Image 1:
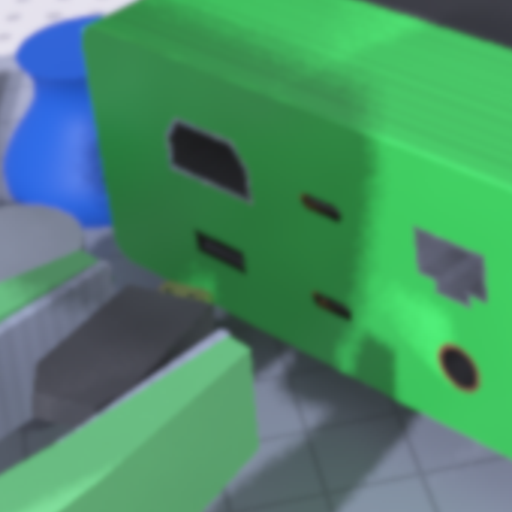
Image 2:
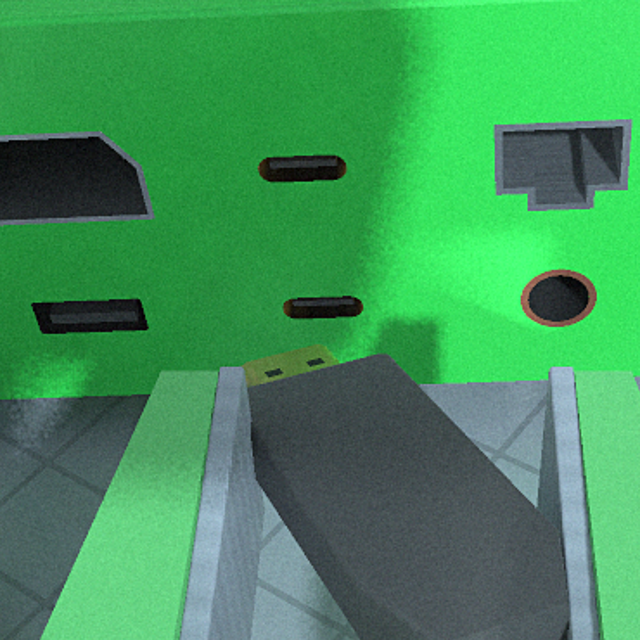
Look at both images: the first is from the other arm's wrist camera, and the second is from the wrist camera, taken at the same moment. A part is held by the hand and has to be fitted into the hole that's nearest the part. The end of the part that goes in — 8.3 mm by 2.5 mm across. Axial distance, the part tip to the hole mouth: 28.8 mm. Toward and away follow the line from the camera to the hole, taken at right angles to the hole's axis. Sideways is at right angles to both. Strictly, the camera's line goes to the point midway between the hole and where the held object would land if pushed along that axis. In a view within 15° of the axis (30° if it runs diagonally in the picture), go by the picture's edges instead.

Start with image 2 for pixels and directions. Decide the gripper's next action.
Swing the part's back end 21.2° left and 21.3° to the far side, pivoting on its tip. Turn it 2.9° counterclockwise, as seen from its back end. Move the part 1 mm to the far side. Then guide it straight in.

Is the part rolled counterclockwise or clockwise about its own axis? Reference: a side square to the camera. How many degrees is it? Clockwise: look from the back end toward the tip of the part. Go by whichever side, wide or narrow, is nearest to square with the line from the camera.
Clockwise, 27.3°
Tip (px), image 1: (188, 293)
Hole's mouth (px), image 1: (320, 207)
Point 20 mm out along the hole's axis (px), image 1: (229, 267)
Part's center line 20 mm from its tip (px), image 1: (133, 345)
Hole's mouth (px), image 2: (302, 168)
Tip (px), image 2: (283, 364)
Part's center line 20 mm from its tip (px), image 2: (371, 474)
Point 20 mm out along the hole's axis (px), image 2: (288, 302)
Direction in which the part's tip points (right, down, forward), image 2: [-0.41, -0.46, 0.78]
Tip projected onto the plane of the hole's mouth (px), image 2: (304, 163)
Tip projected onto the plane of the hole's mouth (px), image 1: (321, 204)
